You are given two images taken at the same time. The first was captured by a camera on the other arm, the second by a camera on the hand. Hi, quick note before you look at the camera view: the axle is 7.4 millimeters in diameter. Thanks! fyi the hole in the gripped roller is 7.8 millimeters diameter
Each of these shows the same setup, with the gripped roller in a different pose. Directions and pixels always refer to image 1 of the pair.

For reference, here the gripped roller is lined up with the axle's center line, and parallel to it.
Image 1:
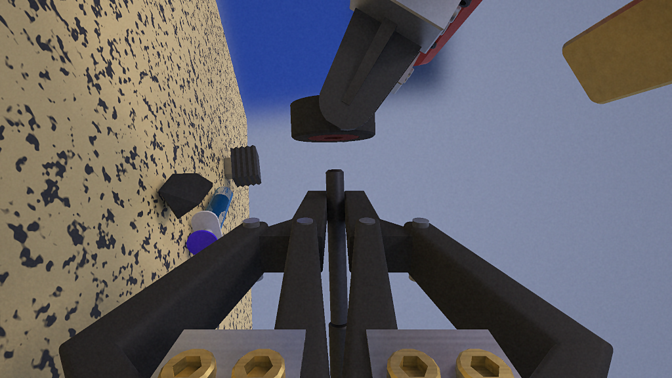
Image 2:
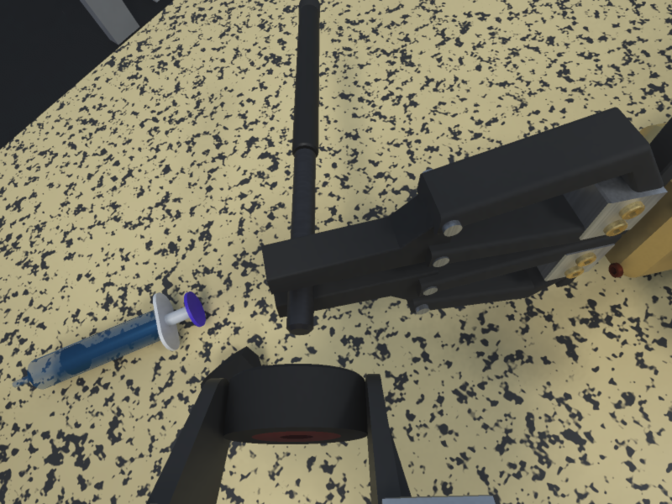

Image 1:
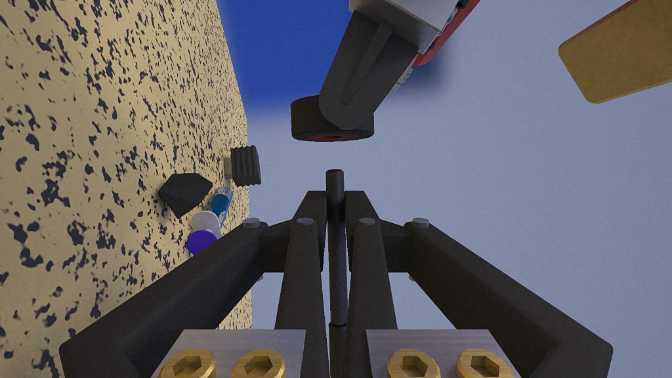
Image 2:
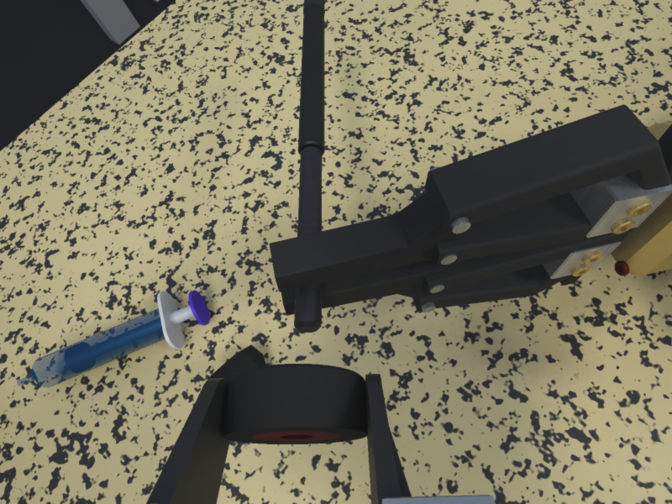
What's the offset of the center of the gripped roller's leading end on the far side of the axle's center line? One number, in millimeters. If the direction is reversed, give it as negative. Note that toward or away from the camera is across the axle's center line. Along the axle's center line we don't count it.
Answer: 2
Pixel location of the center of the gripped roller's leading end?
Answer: (333, 137)
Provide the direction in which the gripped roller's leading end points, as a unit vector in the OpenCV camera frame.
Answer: [0.03, 1.00, 0.05]

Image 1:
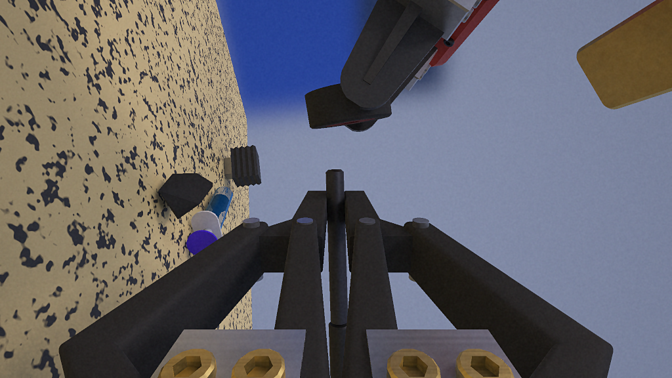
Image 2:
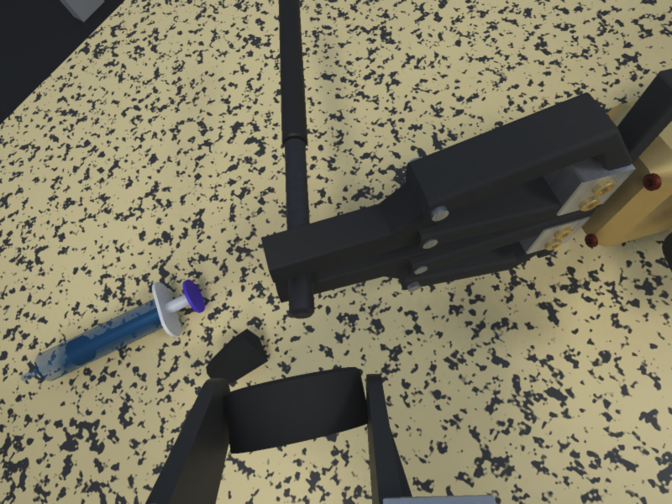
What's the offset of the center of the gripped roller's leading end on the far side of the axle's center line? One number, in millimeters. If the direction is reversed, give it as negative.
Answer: 2
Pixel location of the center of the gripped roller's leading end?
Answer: (350, 122)
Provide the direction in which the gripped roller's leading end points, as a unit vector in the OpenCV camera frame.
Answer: [0.15, 0.98, 0.16]

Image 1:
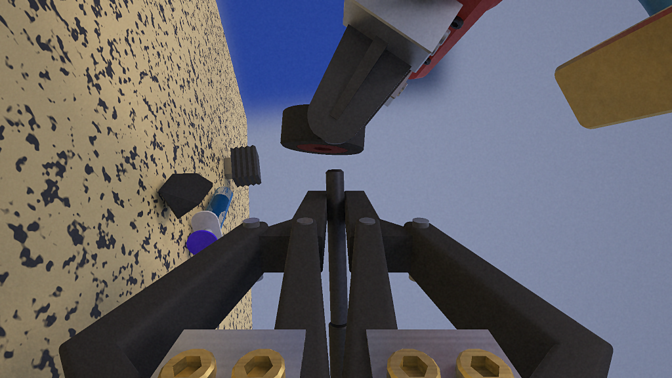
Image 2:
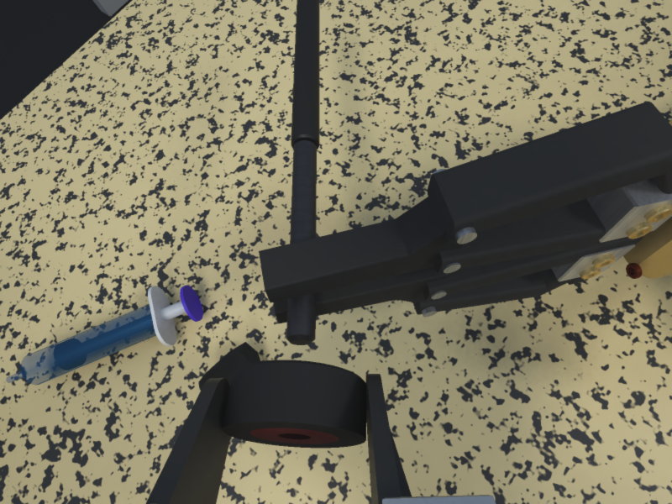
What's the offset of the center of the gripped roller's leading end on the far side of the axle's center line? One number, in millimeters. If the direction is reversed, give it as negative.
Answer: 1
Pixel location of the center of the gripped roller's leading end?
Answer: (322, 149)
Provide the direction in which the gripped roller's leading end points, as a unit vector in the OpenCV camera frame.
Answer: [-0.07, 1.00, -0.03]
